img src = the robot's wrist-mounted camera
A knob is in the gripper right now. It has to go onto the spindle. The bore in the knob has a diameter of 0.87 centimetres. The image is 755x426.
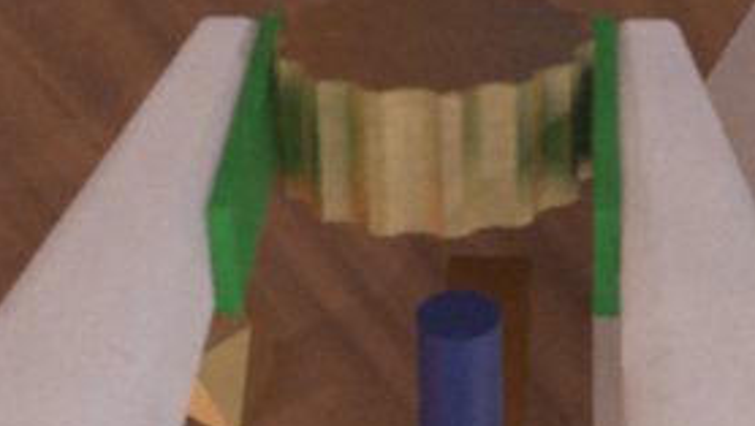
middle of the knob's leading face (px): (436,167)
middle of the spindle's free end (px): (458,314)
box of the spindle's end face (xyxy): [415, 289, 501, 340]
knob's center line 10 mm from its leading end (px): (434,65)
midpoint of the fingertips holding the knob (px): (440,60)
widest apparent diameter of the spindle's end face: 86 px
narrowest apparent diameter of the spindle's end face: 51 px
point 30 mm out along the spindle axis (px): (455,45)
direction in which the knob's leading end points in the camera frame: [0.00, 0.95, 0.33]
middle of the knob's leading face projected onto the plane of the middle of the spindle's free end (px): (440,336)
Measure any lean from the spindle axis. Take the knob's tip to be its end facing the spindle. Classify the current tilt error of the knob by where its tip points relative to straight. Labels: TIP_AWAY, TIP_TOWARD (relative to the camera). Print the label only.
TIP_TOWARD
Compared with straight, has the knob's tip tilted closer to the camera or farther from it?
Closer to the camera.
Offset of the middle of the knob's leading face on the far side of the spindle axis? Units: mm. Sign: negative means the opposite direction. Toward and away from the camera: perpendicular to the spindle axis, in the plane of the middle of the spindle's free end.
-3
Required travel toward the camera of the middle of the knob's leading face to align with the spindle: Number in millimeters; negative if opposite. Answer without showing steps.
-3
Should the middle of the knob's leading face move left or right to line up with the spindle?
right
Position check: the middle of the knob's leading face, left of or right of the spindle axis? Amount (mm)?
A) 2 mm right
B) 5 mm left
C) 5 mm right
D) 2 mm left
D
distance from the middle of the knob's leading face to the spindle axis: 4 mm
